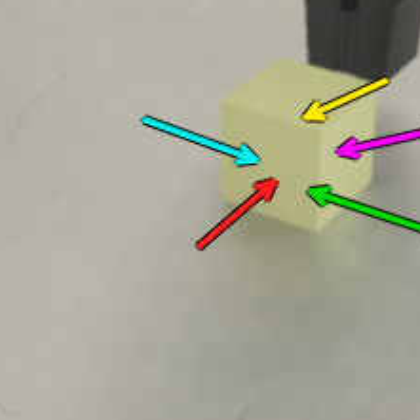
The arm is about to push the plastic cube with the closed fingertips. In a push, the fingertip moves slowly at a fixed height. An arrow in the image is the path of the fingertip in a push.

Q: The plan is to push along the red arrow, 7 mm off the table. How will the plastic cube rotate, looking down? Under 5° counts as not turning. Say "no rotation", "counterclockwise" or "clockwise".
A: no rotation
